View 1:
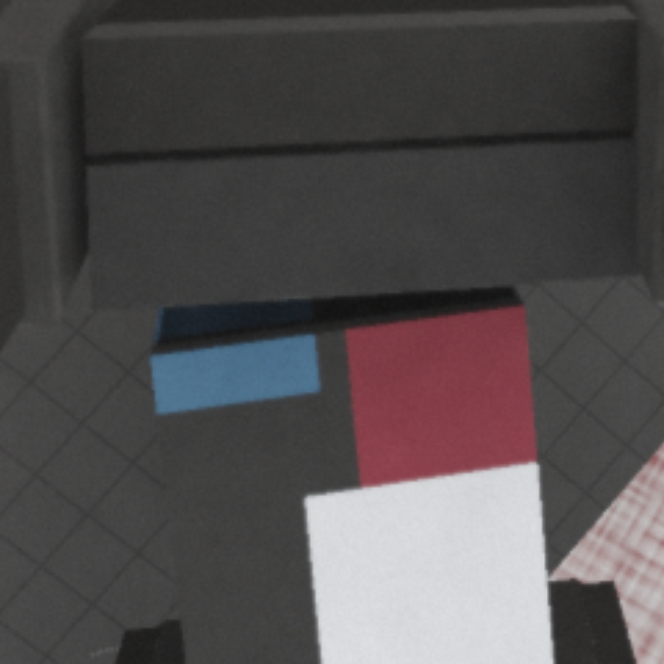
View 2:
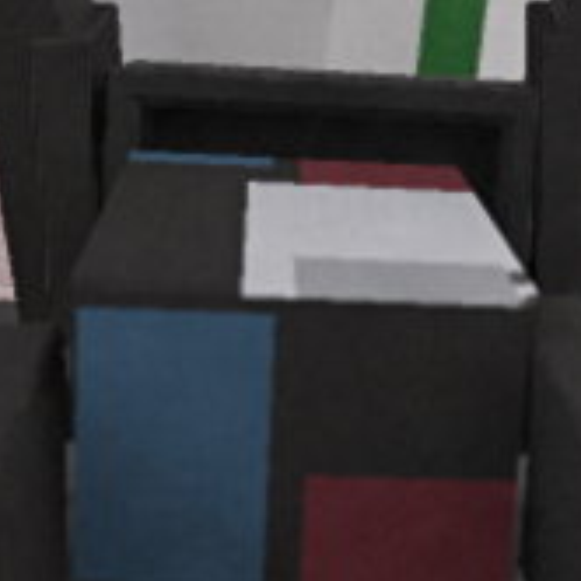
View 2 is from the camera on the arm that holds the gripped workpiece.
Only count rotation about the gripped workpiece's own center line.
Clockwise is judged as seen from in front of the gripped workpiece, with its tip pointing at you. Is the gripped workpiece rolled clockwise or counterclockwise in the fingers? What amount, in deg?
Counterclockwise, 5.4 degrees

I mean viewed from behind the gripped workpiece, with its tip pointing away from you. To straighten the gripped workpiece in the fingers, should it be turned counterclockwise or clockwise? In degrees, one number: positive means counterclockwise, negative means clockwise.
5.4

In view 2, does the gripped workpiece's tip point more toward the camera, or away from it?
Away

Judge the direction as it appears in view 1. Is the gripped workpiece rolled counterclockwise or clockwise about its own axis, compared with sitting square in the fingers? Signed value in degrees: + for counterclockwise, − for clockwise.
5.4

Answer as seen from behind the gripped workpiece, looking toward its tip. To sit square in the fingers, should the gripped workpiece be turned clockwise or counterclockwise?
Counterclockwise
